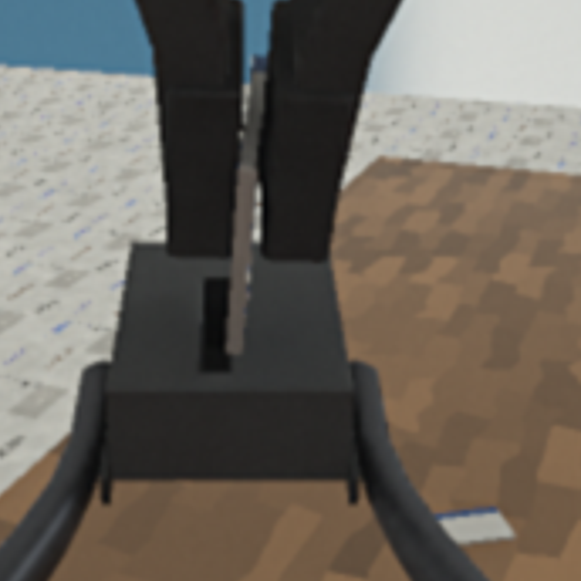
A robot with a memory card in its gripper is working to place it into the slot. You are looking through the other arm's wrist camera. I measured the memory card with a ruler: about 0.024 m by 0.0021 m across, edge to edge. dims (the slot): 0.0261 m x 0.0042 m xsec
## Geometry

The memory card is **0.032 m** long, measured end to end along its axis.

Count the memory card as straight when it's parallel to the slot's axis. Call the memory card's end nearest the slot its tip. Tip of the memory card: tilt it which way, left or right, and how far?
2.6° to the right
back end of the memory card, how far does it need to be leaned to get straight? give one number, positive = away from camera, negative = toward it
+14.6°
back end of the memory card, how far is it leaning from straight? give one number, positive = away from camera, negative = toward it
-14.6°
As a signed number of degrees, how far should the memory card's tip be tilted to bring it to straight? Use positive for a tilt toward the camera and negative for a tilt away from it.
+14.6°
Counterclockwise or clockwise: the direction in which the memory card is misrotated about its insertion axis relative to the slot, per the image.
clockwise
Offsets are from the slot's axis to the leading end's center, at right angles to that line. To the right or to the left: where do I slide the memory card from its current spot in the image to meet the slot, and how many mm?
To the left, 3.5 mm
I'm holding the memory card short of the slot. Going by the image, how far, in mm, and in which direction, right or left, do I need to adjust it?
3.5 mm, left
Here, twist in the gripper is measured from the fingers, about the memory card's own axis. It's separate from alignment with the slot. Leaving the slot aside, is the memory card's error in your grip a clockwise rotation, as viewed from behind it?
Yes
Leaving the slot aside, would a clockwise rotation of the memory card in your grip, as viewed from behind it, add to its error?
Yes
